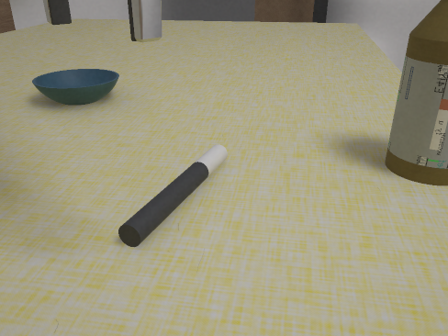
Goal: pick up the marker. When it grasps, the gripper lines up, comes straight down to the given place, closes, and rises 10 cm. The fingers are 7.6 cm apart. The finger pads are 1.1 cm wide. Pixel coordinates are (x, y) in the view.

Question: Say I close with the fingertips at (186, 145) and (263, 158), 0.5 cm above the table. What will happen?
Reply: The fingers miss it, and close on air.
